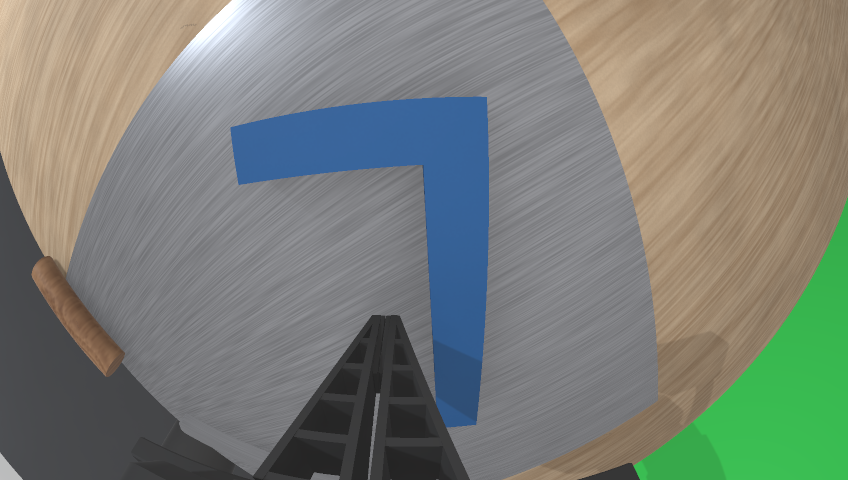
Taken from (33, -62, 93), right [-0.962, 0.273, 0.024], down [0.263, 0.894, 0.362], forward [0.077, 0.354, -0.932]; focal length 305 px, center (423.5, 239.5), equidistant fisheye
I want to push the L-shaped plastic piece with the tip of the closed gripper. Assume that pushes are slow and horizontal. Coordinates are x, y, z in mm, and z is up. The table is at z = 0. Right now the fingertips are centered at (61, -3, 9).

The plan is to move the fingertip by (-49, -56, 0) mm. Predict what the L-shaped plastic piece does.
It slides, and turns clockwise by about 10° (seen from above).
